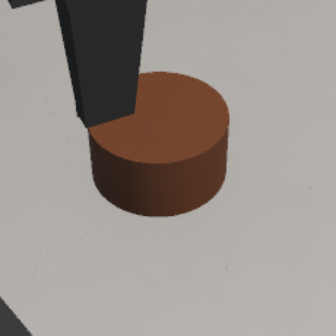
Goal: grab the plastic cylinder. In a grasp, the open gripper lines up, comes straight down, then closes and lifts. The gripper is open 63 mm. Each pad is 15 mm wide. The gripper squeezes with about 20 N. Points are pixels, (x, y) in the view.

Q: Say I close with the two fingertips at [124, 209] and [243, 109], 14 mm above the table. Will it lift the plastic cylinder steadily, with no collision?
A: Yes.
